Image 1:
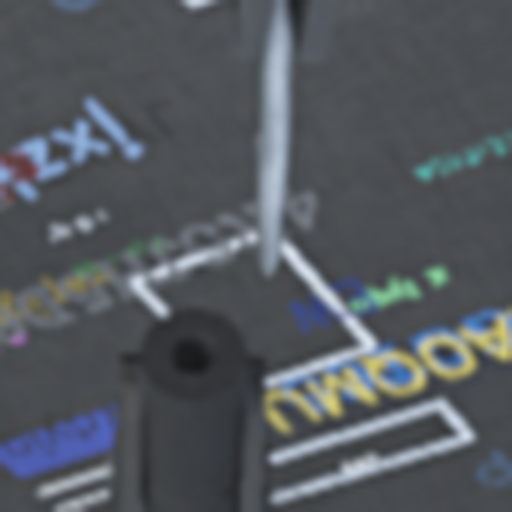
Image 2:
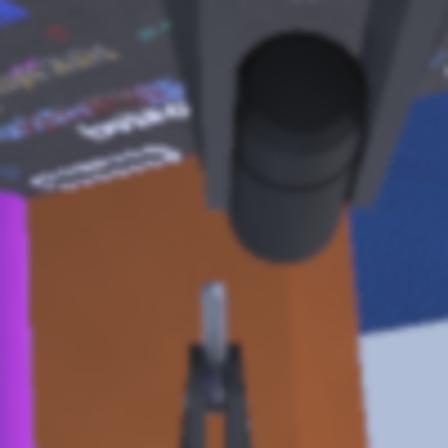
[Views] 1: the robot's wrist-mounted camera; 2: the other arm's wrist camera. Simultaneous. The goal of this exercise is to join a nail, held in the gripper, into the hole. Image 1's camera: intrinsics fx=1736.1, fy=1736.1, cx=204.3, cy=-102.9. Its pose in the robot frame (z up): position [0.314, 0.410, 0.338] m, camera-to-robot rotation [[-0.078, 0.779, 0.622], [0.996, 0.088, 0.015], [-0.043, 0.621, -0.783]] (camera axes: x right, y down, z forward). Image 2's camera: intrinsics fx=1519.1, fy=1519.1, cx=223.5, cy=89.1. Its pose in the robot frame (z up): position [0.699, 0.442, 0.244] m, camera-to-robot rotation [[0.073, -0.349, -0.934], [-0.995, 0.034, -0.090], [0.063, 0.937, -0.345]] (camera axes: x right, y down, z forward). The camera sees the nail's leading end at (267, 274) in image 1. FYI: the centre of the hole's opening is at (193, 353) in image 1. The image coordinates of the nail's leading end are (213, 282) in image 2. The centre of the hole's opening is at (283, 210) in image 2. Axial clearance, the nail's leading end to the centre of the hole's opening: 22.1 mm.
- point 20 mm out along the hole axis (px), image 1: (195, 265)
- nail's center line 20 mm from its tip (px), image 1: (272, 174)
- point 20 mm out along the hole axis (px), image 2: (277, 257)
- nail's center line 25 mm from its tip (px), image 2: (214, 327)
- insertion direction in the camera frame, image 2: [0.01, -0.41, -0.91]
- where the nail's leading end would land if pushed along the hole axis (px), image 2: (213, 232)
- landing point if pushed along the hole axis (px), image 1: (260, 372)
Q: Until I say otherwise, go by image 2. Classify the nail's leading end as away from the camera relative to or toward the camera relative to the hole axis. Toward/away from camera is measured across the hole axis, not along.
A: toward
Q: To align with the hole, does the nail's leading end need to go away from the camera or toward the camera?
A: away
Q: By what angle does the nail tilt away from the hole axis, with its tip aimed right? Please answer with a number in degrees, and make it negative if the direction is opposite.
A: -0.6
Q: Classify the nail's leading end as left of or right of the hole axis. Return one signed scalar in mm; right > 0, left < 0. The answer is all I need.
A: -8.8
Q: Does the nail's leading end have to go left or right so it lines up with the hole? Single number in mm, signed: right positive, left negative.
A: 8.8
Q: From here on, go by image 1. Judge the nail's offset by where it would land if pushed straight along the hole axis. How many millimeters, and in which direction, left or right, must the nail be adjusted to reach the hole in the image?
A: 9.2 mm, left
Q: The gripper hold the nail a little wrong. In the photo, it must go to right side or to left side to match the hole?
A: Left side
